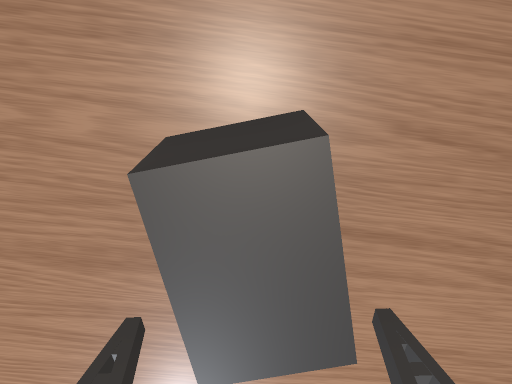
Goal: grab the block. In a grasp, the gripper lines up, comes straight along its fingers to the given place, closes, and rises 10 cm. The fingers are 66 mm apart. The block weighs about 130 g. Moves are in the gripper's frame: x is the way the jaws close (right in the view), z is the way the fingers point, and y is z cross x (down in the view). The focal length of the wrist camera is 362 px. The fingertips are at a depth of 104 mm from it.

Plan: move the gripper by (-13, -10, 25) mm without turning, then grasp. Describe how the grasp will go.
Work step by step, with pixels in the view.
Open fingertips: (113, 237) and (315, 230)
Their height above the table: 18 mm
Way in: a finger hits the block at (341, 301).
Answer: A finger hits the block on the way in.

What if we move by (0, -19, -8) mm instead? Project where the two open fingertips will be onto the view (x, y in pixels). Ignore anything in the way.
(119, 305) and (395, 295)

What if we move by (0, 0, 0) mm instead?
(142, 323) and (373, 314)
